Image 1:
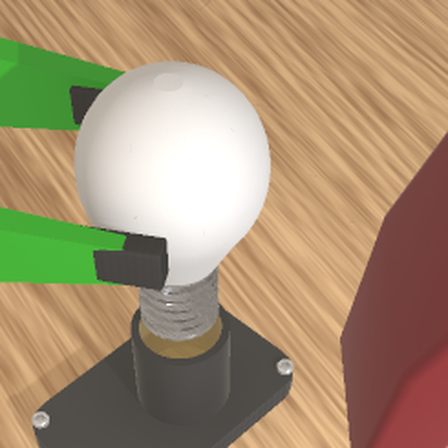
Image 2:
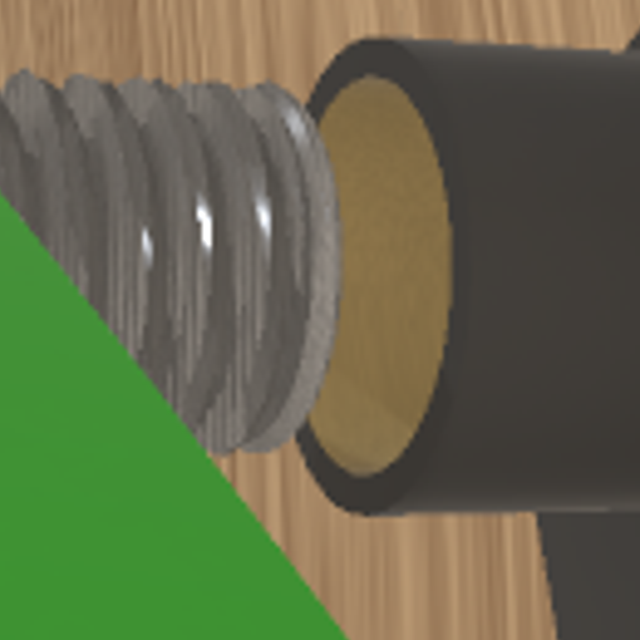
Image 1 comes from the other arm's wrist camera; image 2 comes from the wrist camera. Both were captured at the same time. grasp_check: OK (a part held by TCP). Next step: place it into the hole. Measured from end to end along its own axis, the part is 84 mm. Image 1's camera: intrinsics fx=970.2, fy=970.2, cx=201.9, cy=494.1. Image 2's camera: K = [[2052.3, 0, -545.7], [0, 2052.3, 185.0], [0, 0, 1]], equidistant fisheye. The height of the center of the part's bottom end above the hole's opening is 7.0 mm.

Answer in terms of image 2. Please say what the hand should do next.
It's lined up and straight, so slide it straight in.
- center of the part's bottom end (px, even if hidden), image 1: (179, 312)
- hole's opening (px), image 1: (180, 326)
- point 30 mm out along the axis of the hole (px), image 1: (177, 260)
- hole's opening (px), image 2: (362, 275)
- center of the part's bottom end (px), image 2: (273, 269)
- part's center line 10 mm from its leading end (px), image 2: (137, 266)
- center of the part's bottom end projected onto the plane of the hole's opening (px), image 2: (363, 271)
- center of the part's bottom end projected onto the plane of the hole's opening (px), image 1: (180, 327)
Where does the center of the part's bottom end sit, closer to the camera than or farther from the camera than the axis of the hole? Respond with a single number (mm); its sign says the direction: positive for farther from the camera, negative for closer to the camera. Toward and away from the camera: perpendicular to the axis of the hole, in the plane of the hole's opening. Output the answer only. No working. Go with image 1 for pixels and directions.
-0.3
